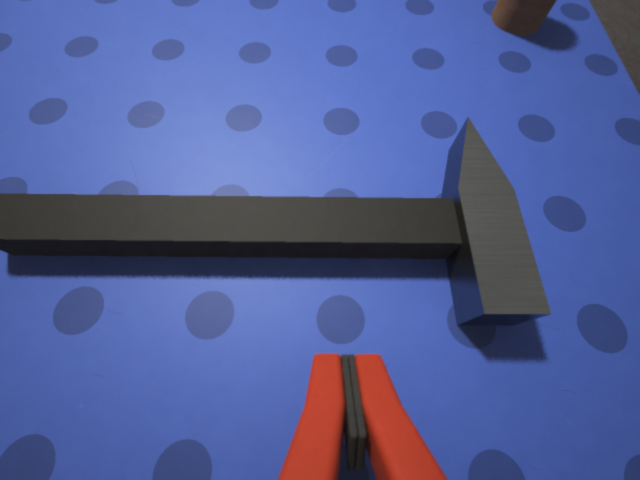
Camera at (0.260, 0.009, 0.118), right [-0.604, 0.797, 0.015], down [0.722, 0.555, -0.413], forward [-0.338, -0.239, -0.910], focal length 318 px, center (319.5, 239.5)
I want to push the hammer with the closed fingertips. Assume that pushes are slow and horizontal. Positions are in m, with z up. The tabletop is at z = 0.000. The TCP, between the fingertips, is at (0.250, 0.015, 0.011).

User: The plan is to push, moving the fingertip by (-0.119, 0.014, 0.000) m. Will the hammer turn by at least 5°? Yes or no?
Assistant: Yes
